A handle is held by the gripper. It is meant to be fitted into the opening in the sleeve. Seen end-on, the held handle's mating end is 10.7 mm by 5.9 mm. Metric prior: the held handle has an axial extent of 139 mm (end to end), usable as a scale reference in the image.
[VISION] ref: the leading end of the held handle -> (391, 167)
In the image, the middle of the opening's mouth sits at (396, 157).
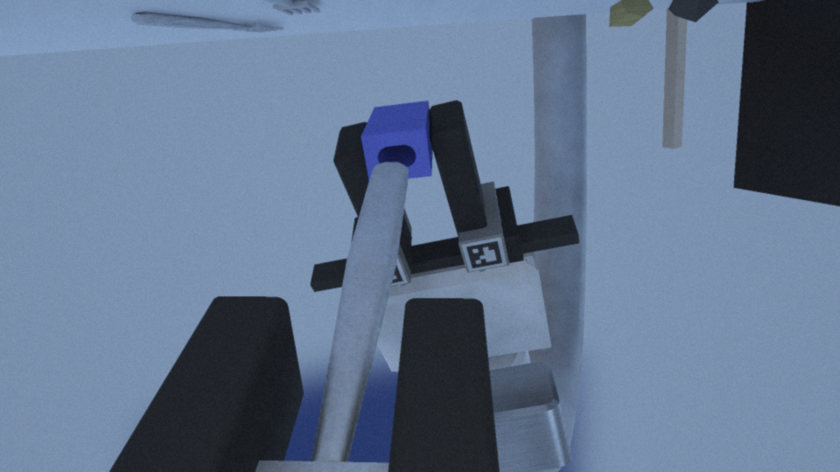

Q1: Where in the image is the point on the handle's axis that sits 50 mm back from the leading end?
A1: (372, 260)
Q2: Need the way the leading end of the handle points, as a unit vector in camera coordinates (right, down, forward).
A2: [0.04, -0.51, 0.86]
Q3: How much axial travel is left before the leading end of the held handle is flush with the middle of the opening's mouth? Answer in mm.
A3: 17 mm
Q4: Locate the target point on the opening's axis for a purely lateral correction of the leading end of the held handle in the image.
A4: (392, 175)
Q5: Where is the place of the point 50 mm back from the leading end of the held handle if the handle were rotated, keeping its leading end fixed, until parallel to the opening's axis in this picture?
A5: (372, 248)
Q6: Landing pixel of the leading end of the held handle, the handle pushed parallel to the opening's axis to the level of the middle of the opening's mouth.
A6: (395, 149)
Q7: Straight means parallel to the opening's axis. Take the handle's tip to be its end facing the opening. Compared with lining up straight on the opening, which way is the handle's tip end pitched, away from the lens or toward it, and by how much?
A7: Toward the lens, 3.4°
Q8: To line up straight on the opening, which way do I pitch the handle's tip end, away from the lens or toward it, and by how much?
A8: Away from the lens, 3.4°
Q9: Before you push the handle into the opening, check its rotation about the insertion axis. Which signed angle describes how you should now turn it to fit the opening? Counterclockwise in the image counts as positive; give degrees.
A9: +6.1°
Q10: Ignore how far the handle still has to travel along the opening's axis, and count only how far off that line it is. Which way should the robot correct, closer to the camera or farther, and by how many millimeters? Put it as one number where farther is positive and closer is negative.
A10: +2 mm
